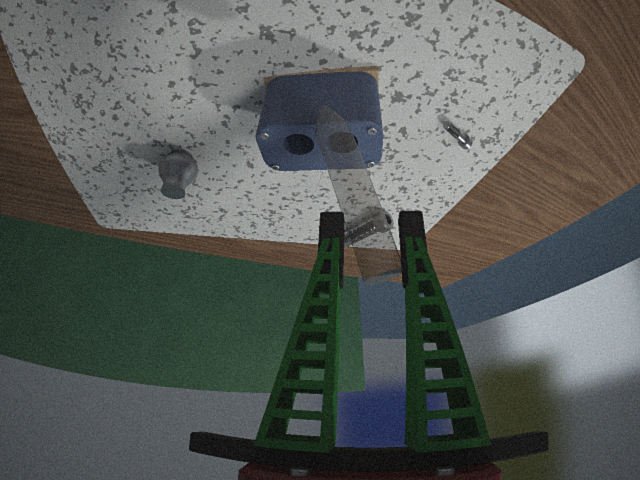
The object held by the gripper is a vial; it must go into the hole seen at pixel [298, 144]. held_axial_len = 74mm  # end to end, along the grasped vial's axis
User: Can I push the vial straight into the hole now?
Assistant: No. Tilt the vial's rear end 18 degrees left and 2 degrees towards the camera, pivoting on its tip. Move the vial 9.7 mm left and 27.0 mm away from the camera. Then guide it straight in.
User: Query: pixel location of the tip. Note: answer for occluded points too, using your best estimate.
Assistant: (323, 108)
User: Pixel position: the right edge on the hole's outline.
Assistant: (314, 145)
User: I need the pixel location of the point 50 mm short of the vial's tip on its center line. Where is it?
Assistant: (361, 211)
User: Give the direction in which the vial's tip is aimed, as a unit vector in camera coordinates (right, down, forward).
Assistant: [-0.26, -0.89, 0.37]
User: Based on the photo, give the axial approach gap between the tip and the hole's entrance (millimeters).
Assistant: 2.4 mm
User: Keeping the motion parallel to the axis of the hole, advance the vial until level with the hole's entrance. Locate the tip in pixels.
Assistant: (323, 104)
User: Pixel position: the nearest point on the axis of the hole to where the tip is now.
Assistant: (298, 148)
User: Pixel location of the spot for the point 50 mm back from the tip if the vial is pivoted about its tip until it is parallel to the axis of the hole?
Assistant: (318, 210)
